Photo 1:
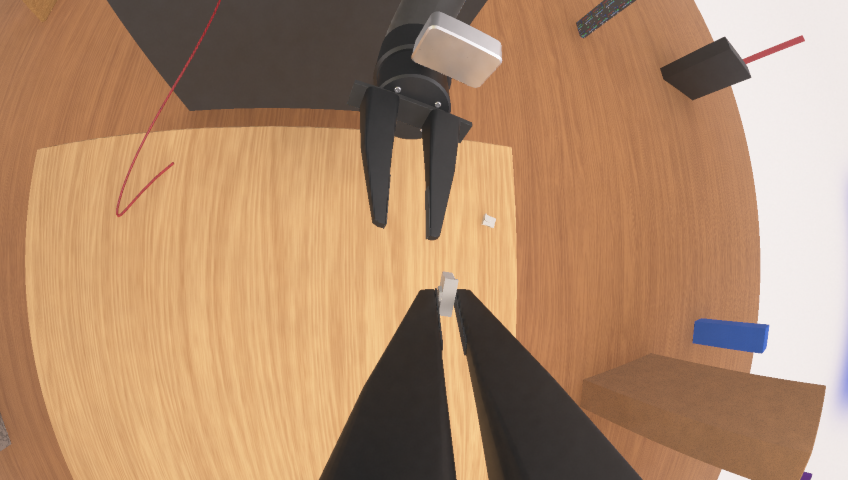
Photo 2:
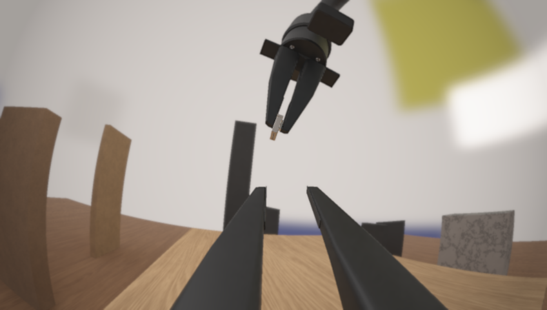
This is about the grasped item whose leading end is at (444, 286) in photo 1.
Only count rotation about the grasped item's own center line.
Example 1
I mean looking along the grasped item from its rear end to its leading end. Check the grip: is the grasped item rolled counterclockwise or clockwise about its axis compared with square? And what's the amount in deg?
Clockwise, 9.1 degrees

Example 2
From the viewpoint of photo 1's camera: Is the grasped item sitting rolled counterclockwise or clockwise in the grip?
Clockwise

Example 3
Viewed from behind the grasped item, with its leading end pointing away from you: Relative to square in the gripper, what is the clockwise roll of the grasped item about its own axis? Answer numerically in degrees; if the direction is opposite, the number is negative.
9.1

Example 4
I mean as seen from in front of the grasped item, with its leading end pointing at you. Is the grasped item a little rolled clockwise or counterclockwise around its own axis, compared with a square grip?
Counterclockwise
